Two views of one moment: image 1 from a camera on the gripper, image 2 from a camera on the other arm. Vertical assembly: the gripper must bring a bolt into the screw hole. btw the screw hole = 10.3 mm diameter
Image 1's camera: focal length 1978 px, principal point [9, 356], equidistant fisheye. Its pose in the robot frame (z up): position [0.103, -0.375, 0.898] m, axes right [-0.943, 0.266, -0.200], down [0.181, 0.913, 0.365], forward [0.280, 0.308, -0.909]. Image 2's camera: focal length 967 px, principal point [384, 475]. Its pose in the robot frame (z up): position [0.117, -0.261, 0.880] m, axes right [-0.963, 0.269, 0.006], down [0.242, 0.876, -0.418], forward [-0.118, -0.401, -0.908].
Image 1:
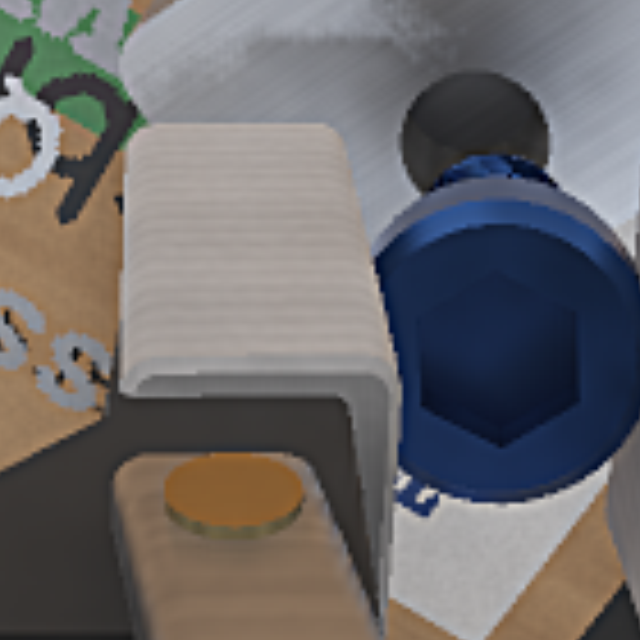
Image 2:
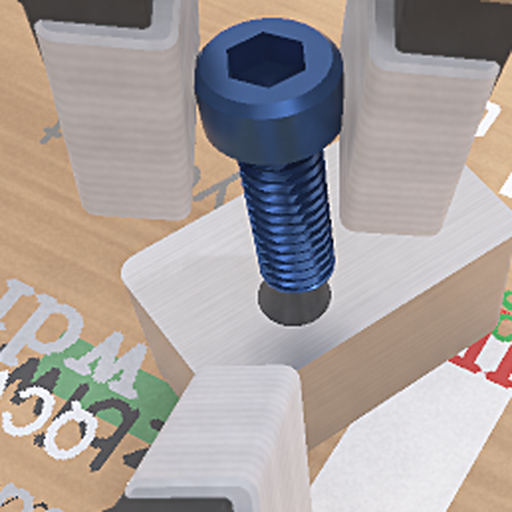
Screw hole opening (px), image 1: [475, 144]
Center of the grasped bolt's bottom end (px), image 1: [496, 227]
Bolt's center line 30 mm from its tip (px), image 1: [498, 358]
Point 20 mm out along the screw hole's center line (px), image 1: [483, 235]
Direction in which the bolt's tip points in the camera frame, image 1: [0.23, -0.27, 0.93]
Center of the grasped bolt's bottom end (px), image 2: [297, 266]
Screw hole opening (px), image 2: [294, 295]
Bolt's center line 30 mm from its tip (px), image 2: [266, 63]
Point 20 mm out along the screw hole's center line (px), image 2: [281, 197]
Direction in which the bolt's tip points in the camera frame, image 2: [0.03, 0.50, 0.86]
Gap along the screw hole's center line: 10.1 mm
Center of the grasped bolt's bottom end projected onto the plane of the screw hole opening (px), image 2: [303, 311]
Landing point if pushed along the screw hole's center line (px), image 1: [491, 182]

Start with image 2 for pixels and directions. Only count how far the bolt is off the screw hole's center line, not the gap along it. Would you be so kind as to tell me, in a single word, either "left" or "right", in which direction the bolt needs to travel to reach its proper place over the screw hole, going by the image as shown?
left

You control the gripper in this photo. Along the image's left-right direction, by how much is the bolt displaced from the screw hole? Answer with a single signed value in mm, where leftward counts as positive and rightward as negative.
-0.9 mm

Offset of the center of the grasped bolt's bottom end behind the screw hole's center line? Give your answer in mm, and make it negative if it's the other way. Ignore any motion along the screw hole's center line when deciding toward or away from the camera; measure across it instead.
-2.8

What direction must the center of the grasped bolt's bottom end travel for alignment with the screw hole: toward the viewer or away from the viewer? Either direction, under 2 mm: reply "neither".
Away

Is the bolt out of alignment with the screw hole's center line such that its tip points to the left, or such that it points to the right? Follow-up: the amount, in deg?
Right, 1°

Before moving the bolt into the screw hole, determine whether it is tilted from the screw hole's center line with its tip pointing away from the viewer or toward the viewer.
Toward

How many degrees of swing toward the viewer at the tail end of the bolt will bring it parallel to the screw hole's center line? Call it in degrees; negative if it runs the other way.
6

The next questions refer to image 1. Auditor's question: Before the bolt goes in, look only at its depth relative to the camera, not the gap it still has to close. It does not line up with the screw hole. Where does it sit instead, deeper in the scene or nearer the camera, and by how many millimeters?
Deeper in the scene, 2.8 mm

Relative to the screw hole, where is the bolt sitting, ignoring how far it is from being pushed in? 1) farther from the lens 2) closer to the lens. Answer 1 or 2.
1
